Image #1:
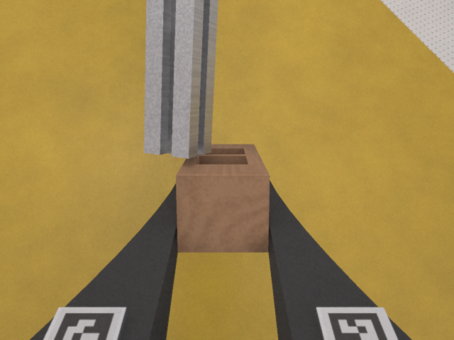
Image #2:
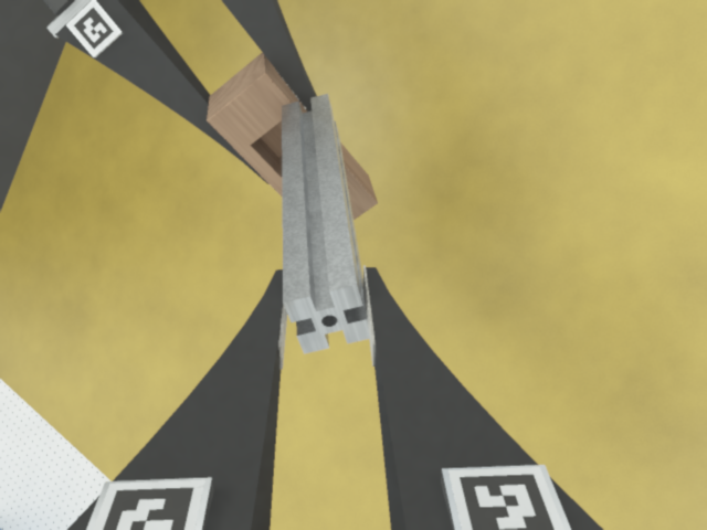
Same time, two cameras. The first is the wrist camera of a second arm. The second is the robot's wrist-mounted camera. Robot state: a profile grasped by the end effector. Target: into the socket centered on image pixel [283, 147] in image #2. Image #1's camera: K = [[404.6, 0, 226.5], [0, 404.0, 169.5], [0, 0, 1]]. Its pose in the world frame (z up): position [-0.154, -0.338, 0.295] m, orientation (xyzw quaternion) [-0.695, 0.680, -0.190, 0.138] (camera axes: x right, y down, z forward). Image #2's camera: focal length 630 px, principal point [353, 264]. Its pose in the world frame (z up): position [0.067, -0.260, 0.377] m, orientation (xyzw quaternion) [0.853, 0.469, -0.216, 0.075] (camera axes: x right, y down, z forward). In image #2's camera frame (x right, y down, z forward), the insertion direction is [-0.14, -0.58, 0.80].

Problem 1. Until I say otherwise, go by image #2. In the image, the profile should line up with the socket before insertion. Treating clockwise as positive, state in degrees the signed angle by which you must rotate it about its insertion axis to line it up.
-23°
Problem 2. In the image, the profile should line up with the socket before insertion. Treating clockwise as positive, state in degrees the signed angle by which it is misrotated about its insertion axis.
+23°
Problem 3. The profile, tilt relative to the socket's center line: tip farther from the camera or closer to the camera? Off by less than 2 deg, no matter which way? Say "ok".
ok
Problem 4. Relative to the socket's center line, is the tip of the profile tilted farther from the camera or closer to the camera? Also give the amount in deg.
closer, 2 deg
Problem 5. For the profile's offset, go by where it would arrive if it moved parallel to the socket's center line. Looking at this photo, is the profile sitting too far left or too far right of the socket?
It's sitting too far right.
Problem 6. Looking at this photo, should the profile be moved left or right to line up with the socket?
It should be moved left.
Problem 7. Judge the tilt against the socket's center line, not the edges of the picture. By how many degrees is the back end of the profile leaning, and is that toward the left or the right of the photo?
3°, toward the left.
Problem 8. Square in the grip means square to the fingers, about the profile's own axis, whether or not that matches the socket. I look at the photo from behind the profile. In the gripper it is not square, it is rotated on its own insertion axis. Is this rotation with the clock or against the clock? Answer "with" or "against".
against
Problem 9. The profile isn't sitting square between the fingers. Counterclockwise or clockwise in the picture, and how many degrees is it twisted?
Counterclockwise, 13°
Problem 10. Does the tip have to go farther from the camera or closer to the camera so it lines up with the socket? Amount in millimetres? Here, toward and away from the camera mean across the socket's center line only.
farther, 12 mm
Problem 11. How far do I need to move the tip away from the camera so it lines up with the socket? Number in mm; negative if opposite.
12
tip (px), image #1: [178, 152]
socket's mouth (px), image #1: [222, 159]
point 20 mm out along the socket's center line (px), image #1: [222, 111]
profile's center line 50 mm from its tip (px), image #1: [182, 24]
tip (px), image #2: [311, 121]
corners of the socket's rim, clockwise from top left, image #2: [250, 145], [286, 116], [316, 150], [281, 177]
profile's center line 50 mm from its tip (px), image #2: [316, 180]
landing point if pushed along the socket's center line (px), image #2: [310, 117]
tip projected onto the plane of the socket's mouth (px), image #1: [178, 161]
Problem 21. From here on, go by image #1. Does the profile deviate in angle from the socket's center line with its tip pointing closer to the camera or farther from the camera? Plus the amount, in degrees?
0 deg
